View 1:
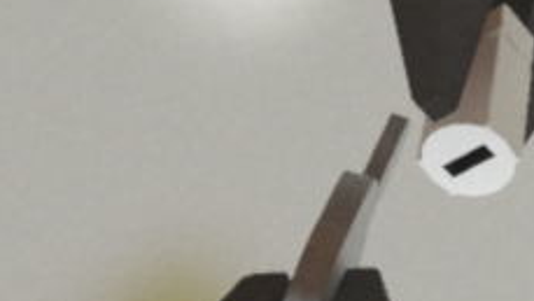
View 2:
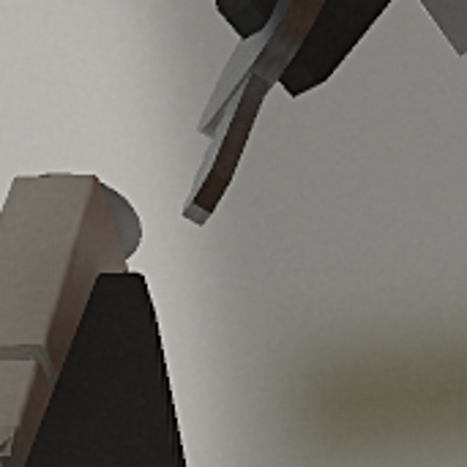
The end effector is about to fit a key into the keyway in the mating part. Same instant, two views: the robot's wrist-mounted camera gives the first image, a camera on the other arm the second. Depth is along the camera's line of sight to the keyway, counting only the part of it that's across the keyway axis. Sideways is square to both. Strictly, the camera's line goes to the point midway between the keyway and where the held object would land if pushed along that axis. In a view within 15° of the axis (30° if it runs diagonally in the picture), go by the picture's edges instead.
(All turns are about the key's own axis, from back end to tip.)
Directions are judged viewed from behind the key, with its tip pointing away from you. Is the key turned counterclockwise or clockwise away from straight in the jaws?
clockwise

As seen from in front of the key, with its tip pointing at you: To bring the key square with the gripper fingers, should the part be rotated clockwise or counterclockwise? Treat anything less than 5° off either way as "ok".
clockwise

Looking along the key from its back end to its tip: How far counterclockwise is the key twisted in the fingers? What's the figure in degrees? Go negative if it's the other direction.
-24

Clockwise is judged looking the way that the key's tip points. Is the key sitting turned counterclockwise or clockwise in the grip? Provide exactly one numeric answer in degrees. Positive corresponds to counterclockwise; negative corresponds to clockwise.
-24
